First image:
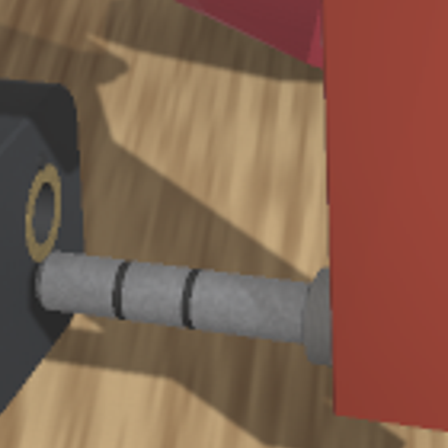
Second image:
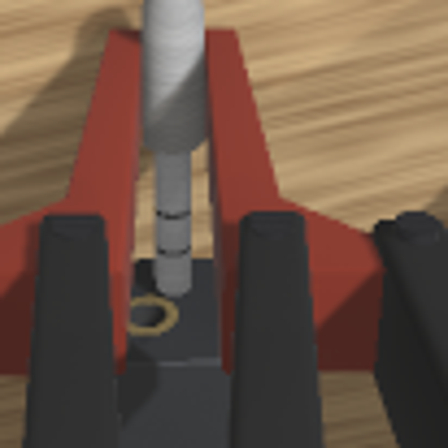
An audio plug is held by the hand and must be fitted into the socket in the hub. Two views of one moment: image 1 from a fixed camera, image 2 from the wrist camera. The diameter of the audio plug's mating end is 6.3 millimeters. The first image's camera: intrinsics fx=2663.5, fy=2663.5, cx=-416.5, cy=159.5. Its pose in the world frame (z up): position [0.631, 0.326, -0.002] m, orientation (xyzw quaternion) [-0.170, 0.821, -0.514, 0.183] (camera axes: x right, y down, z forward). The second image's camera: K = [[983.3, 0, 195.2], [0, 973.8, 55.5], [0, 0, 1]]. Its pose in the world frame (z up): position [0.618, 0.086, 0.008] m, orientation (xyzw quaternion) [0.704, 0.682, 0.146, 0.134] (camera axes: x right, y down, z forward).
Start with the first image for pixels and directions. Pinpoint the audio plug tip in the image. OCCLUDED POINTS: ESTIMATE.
x=43, y=279
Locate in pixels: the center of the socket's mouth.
x=43, y=213
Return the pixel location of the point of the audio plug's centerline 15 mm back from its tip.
x=177, y=296
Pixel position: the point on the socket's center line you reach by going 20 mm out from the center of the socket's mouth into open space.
x=223, y=234
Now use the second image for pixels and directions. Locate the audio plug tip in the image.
x=173, y=288
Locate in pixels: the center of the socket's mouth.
x=147, y=315
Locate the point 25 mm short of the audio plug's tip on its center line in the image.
x=173, y=166
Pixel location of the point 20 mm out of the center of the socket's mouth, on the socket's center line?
x=144, y=216
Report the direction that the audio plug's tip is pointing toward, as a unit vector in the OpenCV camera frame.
[-0.01, 0.92, 0.39]
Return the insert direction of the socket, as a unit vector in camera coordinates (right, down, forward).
[0.01, 0.92, 0.39]
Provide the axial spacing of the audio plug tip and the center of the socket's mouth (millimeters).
1.3
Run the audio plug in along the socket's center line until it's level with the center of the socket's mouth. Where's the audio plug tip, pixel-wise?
x=173, y=294
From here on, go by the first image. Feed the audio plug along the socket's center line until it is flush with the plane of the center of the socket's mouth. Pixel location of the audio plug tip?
x=31, y=277
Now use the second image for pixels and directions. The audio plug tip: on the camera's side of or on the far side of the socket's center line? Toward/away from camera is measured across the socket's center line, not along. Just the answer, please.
far side
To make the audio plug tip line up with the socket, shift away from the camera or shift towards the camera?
towards
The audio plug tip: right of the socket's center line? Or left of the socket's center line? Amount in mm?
4.7 mm right
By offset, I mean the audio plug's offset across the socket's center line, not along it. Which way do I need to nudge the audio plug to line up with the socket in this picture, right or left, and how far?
Left, 4.7 mm
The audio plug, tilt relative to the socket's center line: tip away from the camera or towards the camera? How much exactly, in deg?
0.3 deg away
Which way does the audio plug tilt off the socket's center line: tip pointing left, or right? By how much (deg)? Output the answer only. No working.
0.6 deg left
